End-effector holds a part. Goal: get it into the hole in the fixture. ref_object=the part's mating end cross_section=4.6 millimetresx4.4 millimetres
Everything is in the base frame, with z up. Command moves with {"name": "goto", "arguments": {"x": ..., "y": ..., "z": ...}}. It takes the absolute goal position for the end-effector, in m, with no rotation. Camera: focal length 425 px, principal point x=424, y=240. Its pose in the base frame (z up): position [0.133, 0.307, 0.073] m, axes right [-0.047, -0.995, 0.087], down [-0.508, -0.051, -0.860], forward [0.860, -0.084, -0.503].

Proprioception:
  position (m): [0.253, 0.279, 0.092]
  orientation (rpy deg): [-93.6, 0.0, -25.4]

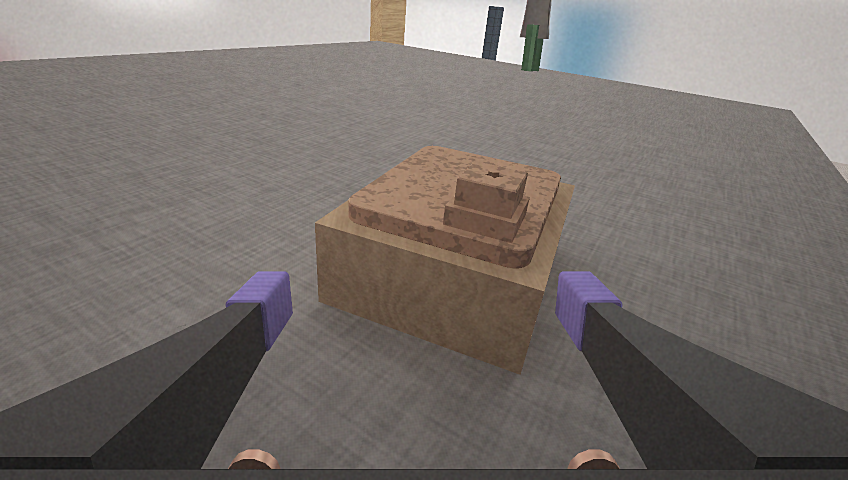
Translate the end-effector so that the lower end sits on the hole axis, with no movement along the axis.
{"name": "goto", "arguments": {"x": 0.255, "y": 0.283, "z": 0.092}}
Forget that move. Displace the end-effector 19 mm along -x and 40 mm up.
{"name": "goto", "arguments": {"x": 0.234, "y": 0.279, "z": 0.132}}
